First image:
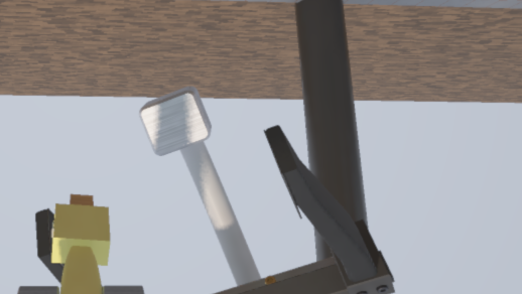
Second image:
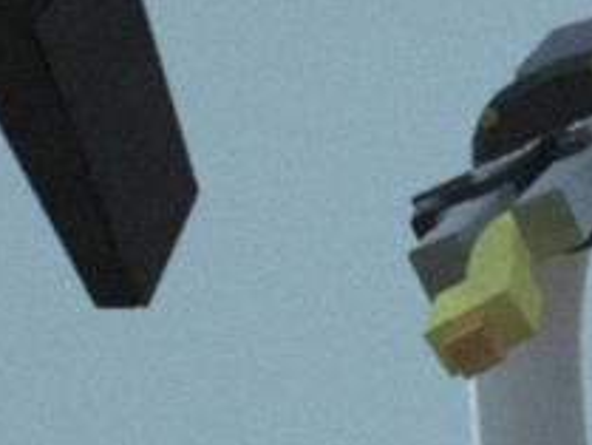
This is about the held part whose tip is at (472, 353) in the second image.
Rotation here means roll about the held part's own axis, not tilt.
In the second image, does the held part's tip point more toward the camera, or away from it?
toward
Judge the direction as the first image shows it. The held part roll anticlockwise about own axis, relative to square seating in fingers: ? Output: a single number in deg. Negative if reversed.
-5
